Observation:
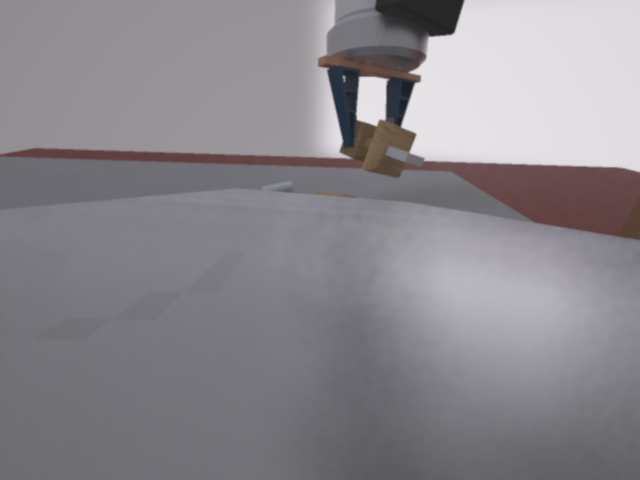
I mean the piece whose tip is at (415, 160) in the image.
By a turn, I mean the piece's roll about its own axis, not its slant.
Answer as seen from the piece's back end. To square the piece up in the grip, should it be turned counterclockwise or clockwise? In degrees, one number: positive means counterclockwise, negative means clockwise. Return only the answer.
-11.3
